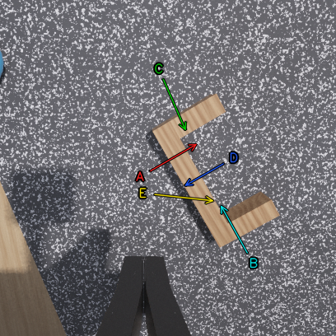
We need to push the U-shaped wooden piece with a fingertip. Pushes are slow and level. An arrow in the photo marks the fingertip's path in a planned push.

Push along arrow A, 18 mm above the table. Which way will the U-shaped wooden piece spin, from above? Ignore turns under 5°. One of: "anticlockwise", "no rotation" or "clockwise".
clockwise
